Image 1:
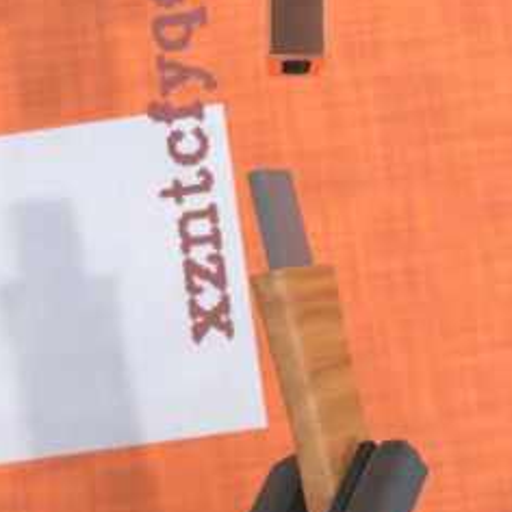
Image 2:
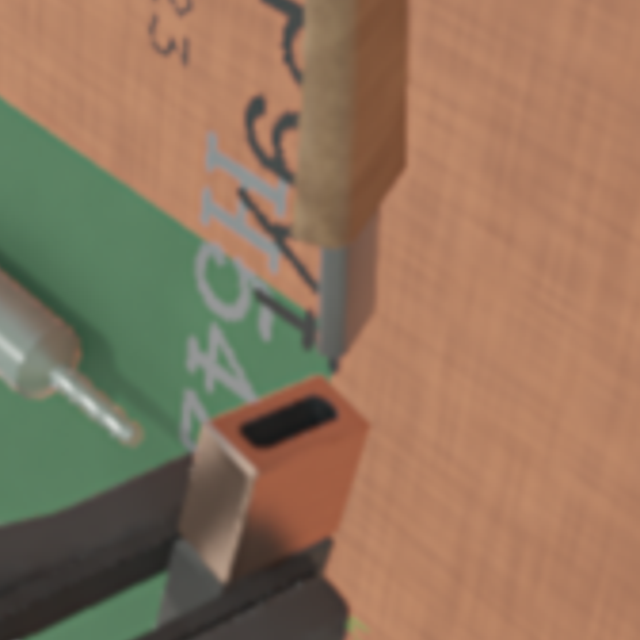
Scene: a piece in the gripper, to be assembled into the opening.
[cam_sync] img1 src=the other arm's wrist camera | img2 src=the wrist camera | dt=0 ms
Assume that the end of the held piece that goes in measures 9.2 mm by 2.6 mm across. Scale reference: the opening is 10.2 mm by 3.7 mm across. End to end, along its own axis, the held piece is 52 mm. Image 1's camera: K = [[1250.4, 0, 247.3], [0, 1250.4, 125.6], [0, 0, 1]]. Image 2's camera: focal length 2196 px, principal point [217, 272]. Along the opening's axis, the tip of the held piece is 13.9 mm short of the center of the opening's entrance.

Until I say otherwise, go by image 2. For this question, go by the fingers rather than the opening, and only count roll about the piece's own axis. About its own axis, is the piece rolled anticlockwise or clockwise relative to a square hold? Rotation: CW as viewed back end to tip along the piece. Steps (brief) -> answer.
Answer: Across its tip, its midline runs from [333, 329] to [360, 335]
Square in the fingers, that would run from [332, 331] to [361, 332]
So it's rolled about 21° clockwise
So: Clockwise
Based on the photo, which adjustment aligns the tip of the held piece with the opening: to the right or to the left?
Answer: Left
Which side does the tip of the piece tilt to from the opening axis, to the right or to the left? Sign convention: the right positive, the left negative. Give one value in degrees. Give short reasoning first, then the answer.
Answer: Tip at [346, 332]
30 mm back along its center line: [358, 10]
If it were straight, that would be at [429, 44]
The difference has a component of 78.1 px to the left
At about 12.8 px/mm, that's 78.1 / 12.8 = 6.1 mm
Its back end leans asin(6.1 / 30) = 12° that way, so its tip points to the right
So: +12
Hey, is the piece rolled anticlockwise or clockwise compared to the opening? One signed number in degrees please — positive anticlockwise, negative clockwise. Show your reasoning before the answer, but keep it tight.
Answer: Across its tip, its midline runs from [333, 329] to [360, 335]
Matched to the opening, that would run from [337, 325] to [356, 338]
So it's rolled about 29° anticlockwise
So: +29
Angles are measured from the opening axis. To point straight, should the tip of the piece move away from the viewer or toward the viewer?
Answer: away
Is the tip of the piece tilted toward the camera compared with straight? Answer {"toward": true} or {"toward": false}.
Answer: {"toward": true}
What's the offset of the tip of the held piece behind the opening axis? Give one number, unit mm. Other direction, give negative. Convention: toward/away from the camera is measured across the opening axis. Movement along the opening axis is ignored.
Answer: -2.3
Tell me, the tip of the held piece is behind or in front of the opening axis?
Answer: In front
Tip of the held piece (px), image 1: [269, 171]
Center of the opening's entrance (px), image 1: [295, 67]
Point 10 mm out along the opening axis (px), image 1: [296, 141]
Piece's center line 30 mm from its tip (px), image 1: [323, 398]
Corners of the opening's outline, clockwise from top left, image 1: [283, 59], [311, 59], [307, 74], [280, 74]
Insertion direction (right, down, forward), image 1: [0.00, -0.99, 0.14]
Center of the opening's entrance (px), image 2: [289, 421]
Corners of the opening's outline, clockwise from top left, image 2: [233, 427], [318, 391], [343, 416], [258, 453]
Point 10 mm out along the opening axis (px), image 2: [311, 340]
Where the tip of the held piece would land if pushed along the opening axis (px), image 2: [313, 446]
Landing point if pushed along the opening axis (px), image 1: [268, 67]
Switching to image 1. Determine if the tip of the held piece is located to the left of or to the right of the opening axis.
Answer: Left
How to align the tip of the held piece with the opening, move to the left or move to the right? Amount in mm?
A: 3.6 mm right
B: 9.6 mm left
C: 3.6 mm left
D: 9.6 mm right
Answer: A
